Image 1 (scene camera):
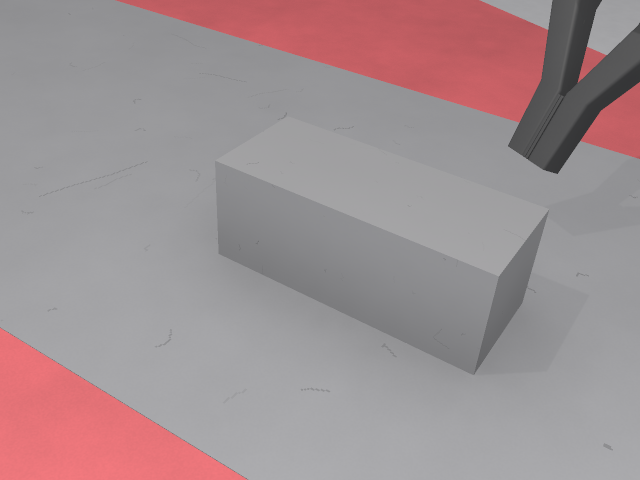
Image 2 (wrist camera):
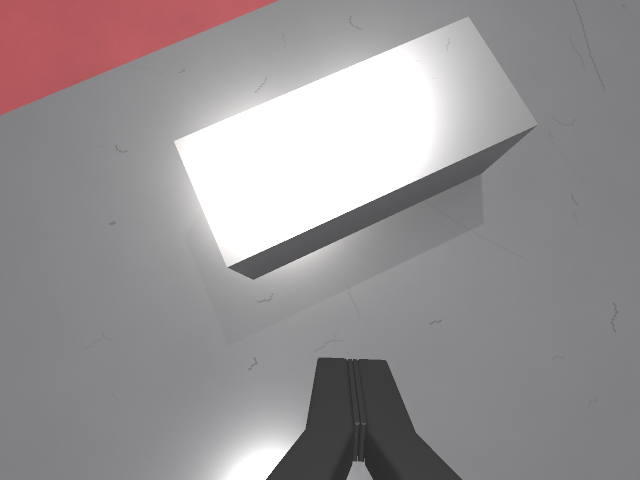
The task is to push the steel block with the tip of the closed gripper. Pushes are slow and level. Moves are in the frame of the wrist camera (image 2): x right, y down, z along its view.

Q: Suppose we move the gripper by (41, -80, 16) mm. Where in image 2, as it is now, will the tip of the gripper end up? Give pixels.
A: (462, 131)

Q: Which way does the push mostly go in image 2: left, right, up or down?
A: up

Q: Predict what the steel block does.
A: It slides, and turns counterclockwise by about 15° (seen from above).

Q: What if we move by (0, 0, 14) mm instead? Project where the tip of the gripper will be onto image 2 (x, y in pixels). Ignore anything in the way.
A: (347, 359)

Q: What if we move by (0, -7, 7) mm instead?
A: (349, 346)

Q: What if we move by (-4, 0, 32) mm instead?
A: (333, 344)

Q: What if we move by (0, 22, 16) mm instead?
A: (348, 419)

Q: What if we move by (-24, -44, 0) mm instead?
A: (275, 231)
